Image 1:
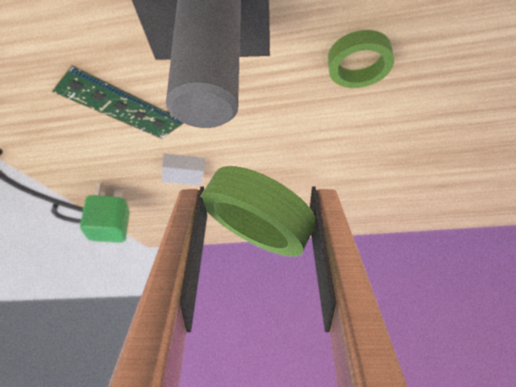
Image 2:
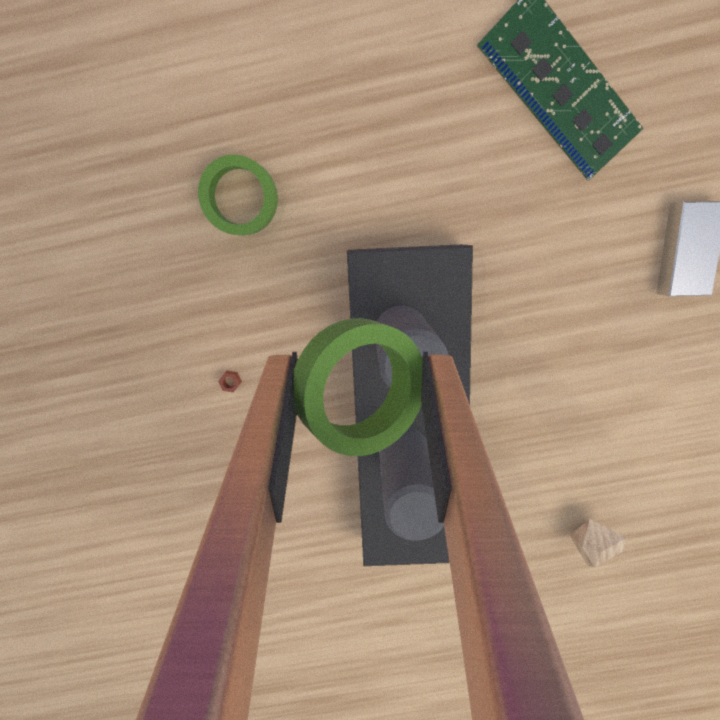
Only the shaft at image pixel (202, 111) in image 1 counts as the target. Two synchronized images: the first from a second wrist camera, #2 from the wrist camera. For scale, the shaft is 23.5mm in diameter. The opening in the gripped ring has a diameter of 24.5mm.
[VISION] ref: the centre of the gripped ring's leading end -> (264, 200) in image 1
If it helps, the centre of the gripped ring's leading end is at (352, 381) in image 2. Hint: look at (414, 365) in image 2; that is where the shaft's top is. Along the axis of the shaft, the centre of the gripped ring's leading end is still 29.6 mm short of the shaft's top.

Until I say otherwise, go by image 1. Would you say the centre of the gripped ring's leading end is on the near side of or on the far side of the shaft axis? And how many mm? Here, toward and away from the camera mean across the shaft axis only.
far side, 2 mm
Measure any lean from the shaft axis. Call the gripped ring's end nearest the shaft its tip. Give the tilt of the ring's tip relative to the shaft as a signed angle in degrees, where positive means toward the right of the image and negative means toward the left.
+27°
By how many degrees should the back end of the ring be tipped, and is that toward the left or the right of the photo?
27°, toward the right.
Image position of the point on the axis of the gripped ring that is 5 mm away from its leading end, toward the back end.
(257, 213)
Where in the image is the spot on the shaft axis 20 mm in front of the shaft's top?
(198, 165)
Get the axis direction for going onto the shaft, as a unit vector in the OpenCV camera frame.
[0.00, -0.91, 0.41]
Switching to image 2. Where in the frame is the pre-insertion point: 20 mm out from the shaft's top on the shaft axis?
(422, 384)
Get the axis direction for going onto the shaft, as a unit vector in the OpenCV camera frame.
[0.00, -0.27, 0.96]
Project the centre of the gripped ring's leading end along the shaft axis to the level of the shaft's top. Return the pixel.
(353, 353)
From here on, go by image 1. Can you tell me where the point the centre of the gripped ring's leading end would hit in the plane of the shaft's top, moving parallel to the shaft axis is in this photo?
(264, 118)
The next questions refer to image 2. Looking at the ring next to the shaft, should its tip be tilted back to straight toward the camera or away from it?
Its tip should be tilted back away from the camera.
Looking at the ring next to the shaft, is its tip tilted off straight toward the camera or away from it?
Its tip is tilted off toward the camera.
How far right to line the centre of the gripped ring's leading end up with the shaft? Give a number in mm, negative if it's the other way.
19
